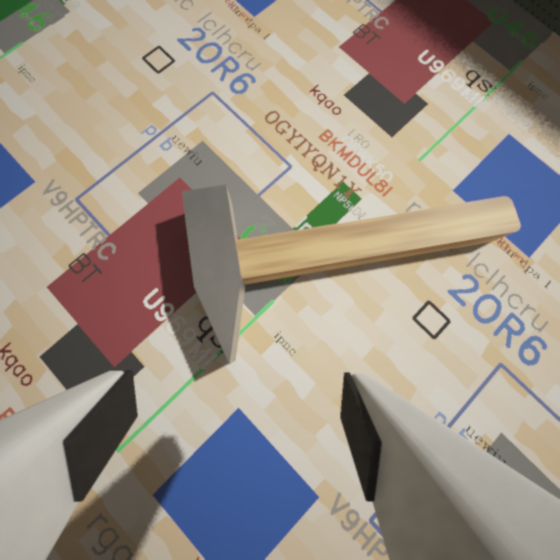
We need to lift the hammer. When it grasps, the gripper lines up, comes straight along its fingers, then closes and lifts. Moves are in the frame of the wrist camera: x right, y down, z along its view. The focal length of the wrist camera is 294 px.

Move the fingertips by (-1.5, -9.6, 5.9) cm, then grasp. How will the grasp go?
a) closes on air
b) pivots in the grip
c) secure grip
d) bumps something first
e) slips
a

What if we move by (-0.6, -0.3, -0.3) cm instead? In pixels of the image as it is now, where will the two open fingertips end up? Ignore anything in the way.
(112, 386) and (323, 388)

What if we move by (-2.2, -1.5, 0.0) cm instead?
(65, 344) and (271, 347)

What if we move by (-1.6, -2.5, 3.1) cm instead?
(135, 305) and (289, 307)

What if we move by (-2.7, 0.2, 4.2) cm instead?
(121, 361) and (263, 363)
